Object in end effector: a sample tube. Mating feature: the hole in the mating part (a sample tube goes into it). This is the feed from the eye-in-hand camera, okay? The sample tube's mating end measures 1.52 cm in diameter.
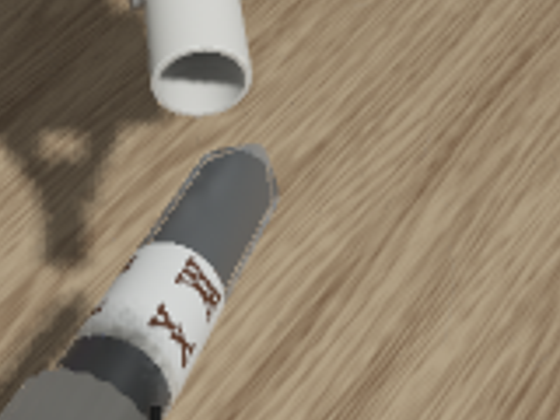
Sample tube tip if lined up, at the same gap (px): (209, 146)
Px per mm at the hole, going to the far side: 3.7
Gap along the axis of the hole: 15.8 mm
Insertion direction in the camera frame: [-0.01, -0.76, 0.65]
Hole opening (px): (201, 83)
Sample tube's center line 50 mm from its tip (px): (159, 310)
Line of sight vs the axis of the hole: 46°
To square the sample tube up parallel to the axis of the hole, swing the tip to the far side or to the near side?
Near side
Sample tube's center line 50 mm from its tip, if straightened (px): (297, 408)
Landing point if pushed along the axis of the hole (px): (246, 89)
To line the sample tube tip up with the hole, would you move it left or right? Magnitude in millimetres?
Left, 8.2 mm
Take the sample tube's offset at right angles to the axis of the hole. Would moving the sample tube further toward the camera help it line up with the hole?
Yes
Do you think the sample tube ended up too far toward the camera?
No
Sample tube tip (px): (256, 152)
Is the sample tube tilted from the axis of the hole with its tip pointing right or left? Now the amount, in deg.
Right, 20°
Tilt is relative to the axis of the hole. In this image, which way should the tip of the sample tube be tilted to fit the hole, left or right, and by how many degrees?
Left, 20 degrees
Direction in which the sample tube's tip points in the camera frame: [0.40, -0.45, 0.80]
